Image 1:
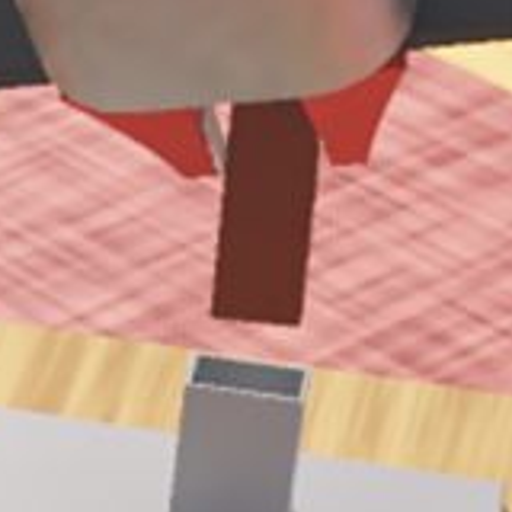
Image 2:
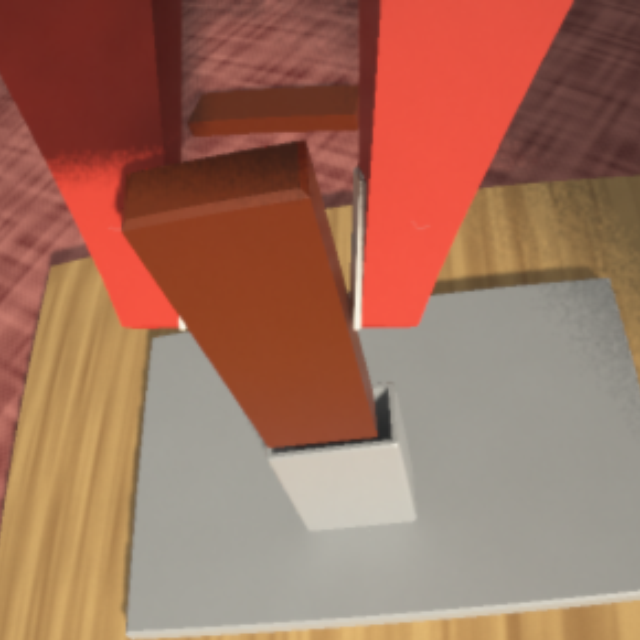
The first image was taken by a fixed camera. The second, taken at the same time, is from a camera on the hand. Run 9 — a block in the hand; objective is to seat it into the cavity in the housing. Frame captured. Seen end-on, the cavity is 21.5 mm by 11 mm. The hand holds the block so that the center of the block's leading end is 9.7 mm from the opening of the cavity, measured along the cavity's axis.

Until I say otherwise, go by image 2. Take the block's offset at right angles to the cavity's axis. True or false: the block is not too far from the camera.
True
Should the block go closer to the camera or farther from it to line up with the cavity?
Farther
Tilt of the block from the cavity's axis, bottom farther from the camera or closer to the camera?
farther
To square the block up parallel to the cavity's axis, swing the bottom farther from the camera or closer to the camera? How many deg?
9 degrees closer
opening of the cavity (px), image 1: (248, 376)
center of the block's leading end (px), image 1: (256, 318)
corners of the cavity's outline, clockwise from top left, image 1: (198, 354), (306, 369), (299, 398), (190, 382)
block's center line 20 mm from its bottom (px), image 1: (266, 224)
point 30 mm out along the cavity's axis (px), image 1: (265, 246)
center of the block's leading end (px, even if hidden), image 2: (321, 423)
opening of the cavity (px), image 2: (330, 419)
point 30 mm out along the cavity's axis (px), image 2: (290, 317)
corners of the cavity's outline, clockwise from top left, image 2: (272, 401), (388, 386), (392, 439), (271, 453)
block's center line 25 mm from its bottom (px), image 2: (291, 354)
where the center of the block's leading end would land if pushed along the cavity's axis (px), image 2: (333, 450)
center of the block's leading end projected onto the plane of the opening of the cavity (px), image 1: (250, 359)
